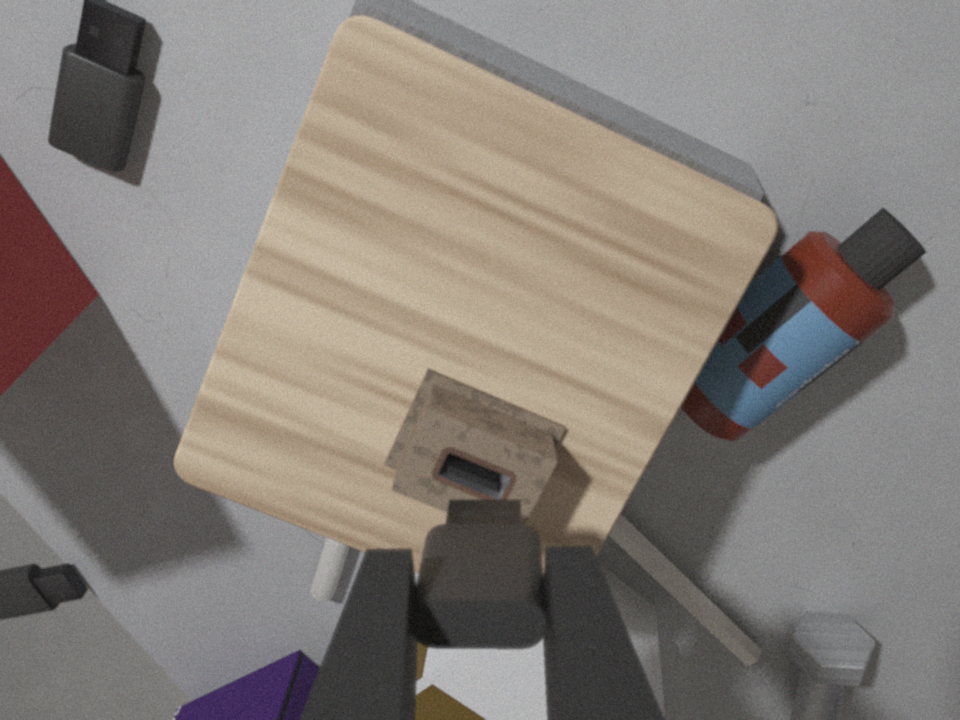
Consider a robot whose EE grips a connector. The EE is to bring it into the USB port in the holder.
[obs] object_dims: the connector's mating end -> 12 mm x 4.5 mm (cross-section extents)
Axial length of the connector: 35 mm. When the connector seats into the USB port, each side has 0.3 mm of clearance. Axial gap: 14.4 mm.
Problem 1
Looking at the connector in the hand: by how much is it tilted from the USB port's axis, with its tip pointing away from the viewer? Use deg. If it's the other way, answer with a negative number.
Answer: 3.9
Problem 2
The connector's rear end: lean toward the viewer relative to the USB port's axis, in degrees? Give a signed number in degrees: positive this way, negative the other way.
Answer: 3.9
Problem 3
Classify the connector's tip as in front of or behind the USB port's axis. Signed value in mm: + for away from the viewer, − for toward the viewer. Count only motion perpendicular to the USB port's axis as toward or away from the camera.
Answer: -0.6
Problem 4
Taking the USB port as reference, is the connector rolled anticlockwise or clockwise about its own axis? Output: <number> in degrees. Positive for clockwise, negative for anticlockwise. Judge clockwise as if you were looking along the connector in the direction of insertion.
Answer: -25.0
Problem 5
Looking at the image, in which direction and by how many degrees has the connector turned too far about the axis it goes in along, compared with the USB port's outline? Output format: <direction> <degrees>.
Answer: counterclockwise 25.0
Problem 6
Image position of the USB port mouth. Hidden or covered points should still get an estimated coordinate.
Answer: (474, 476)
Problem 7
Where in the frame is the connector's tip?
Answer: (484, 511)
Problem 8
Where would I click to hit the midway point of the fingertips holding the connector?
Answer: (479, 575)
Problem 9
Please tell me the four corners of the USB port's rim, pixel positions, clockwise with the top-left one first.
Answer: (448, 451), (511, 477), (499, 500), (437, 475)
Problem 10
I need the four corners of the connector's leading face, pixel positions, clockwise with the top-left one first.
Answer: (448, 498), (520, 498), (520, 523), (449, 523)
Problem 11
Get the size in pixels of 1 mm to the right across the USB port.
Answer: 5.5
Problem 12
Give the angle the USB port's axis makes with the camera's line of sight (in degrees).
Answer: 26.1
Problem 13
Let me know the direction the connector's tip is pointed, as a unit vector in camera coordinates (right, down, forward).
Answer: [0.03, -0.26, 0.97]
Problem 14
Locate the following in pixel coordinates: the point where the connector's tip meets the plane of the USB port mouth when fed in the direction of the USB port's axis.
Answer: (483, 473)
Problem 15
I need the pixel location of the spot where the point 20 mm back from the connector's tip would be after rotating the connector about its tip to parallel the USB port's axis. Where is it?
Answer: (486, 576)
